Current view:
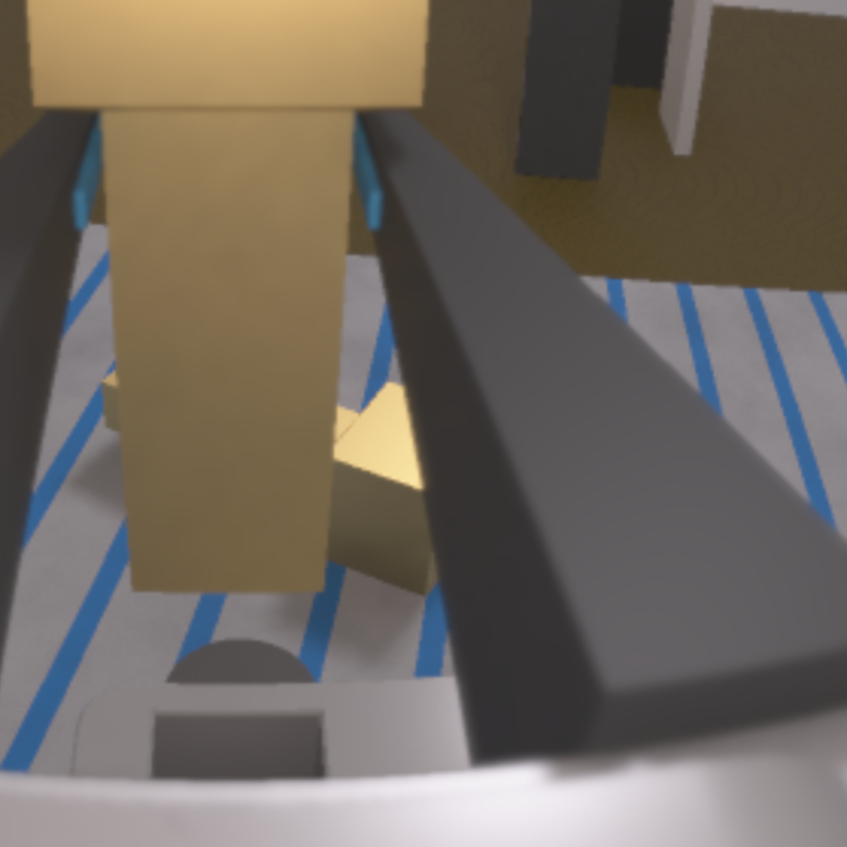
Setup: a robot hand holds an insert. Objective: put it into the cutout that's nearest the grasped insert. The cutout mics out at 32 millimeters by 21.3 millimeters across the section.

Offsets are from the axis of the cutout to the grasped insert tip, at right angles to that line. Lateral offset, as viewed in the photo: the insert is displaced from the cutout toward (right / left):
Left

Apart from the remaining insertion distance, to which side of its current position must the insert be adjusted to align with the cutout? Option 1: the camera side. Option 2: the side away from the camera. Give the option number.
1

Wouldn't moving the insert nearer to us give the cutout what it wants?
Yes
